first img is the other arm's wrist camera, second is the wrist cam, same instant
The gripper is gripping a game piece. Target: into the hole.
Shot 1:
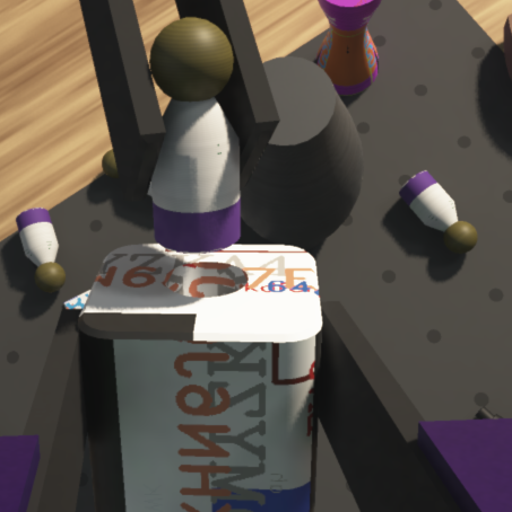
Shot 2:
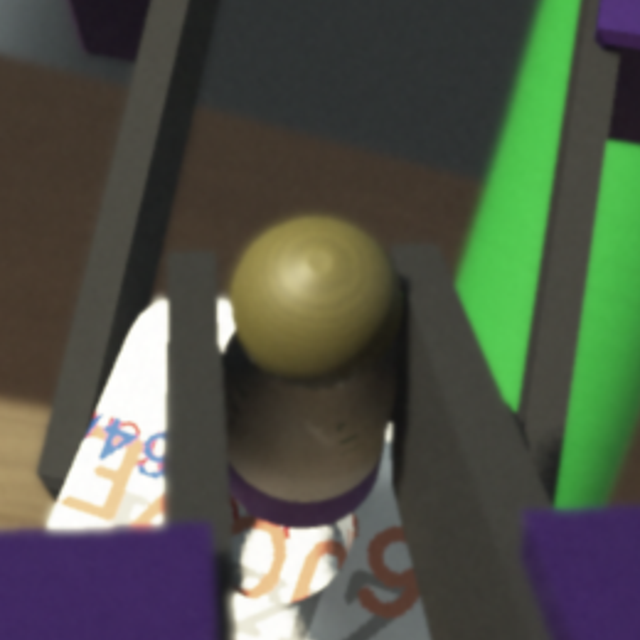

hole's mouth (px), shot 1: [206, 278]
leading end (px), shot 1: [197, 238]
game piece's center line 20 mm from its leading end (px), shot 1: [193, 114]
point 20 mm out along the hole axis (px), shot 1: [203, 163]
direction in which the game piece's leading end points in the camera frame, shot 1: [0.03, 0.91, 0.41]
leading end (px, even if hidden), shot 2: [299, 454]
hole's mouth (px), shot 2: [272, 523]
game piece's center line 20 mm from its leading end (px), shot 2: [310, 351]
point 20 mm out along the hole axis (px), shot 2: [278, 433]
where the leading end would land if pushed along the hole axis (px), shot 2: [295, 492]
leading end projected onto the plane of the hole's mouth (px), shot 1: [198, 287]

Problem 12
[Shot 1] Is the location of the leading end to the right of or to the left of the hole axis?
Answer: left

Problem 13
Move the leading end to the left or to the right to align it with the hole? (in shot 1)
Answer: right

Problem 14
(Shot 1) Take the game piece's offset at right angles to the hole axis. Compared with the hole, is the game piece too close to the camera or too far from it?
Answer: Too close

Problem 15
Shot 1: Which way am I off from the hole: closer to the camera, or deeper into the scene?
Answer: Closer to the camera.

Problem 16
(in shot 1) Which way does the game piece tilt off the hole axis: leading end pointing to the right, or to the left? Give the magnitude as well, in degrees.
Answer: 0°
